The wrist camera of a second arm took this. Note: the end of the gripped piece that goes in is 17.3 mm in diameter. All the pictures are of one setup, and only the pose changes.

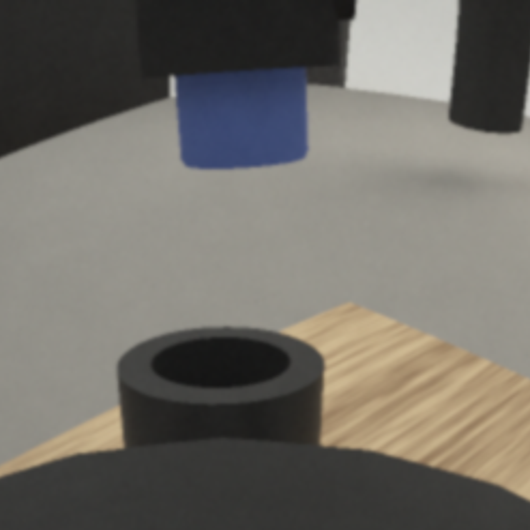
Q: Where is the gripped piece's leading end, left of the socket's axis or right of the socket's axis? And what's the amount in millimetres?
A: right, 3 mm
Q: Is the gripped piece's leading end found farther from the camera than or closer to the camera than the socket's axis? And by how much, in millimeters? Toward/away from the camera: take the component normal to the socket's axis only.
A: farther, 6 mm
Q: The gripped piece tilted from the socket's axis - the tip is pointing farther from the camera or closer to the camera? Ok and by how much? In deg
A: farther, 2°

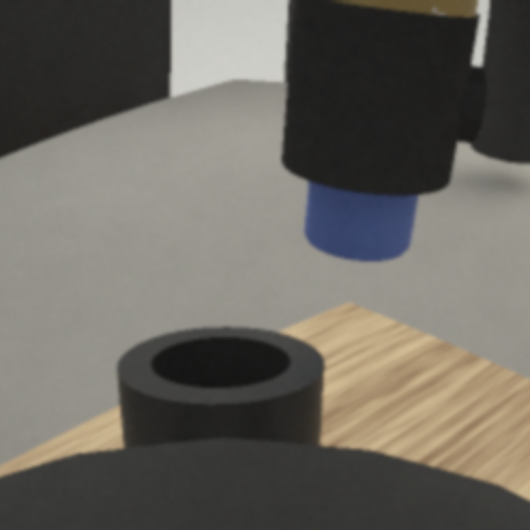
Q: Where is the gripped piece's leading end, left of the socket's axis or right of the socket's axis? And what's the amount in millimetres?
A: right, 20 mm
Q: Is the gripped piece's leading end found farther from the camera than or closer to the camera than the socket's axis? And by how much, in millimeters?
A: farther, 23 mm
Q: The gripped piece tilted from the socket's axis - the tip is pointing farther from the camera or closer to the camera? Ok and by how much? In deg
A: farther, 11°

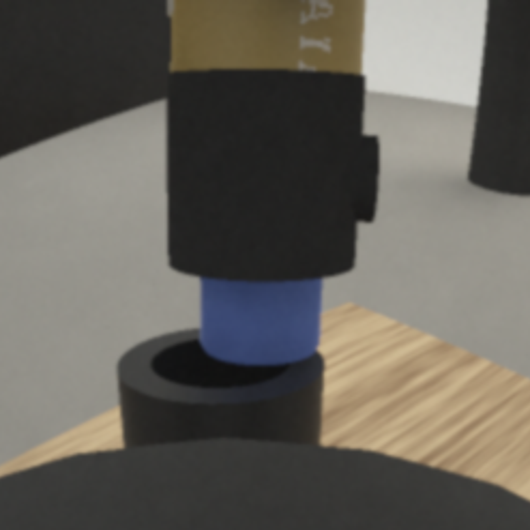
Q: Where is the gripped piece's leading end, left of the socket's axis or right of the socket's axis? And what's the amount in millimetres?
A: right, 6 mm
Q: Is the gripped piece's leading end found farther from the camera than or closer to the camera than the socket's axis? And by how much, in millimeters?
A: farther, 5 mm
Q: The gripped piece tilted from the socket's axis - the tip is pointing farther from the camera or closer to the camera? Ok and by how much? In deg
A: closer, 2°

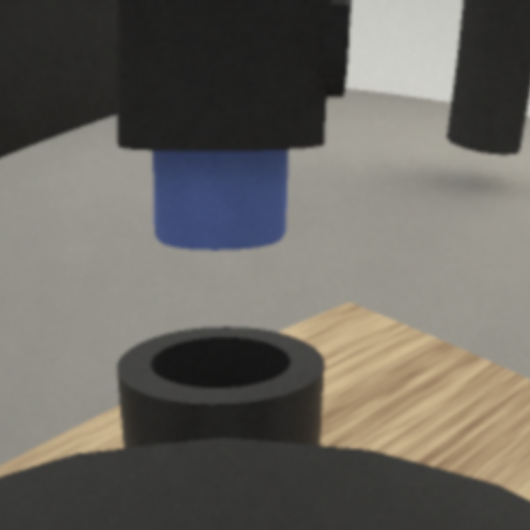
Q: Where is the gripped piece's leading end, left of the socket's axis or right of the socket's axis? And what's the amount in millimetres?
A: 0 mm
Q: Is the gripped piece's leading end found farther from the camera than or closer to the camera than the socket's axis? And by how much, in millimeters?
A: 0 mm
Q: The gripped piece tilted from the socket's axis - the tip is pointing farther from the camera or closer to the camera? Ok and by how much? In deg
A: 0°

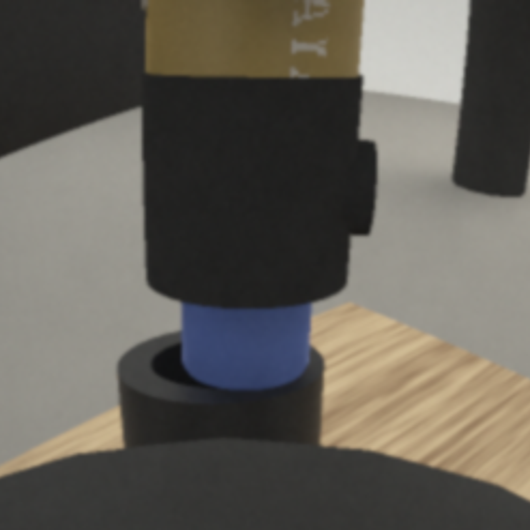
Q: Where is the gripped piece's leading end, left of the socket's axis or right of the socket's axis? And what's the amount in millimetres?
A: right, 3 mm
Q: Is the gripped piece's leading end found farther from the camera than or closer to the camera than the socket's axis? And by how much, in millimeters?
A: closer, 3 mm
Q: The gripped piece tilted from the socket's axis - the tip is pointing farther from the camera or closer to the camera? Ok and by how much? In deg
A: farther, 4°
